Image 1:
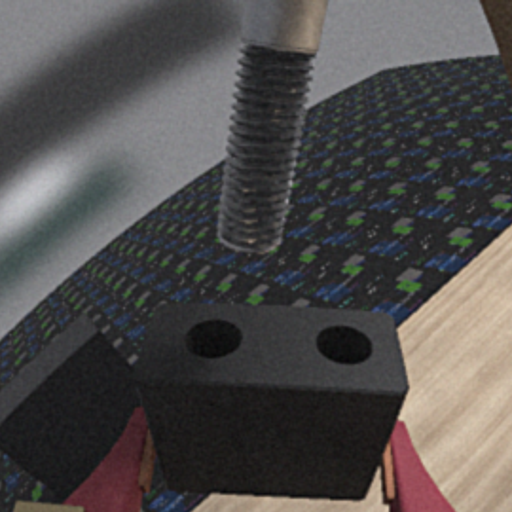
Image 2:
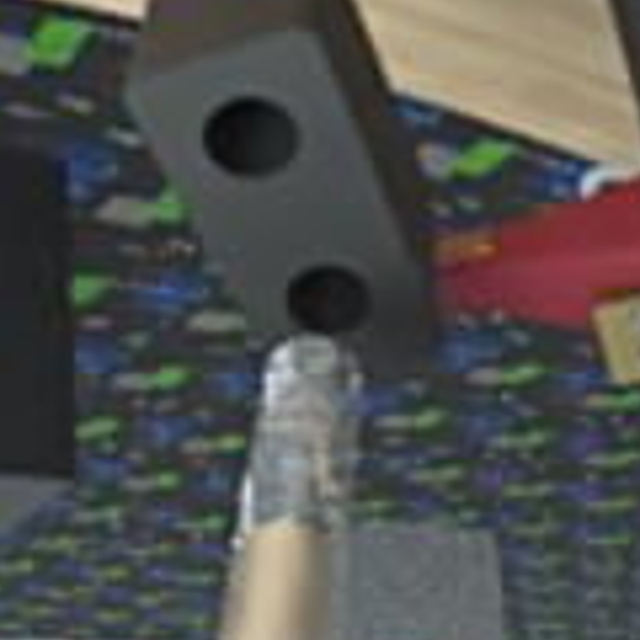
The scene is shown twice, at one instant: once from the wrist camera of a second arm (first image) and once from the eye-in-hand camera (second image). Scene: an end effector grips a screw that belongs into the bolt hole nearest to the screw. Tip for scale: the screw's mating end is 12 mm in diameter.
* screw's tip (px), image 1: (248, 238)
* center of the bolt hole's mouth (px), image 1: (213, 338)
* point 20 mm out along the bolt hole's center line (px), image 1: (207, 263)
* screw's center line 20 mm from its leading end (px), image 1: (264, 137)
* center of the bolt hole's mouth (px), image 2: (328, 300)
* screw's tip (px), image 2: (313, 375)
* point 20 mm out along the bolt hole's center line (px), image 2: (328, 390)
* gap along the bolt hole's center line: 26.4 mm
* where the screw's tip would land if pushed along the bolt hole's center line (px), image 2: (315, 256)
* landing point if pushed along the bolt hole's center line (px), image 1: (249, 342)
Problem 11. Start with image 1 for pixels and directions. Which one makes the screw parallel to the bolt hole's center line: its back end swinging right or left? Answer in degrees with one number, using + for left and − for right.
8
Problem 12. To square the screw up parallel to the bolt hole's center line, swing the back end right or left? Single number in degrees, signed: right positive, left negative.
-8
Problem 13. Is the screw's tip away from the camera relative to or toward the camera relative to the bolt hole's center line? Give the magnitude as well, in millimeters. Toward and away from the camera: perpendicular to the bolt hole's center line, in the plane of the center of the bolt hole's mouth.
1.9 mm toward
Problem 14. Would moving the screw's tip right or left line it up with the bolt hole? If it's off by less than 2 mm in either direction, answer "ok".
left
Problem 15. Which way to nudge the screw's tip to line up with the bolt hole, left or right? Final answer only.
left
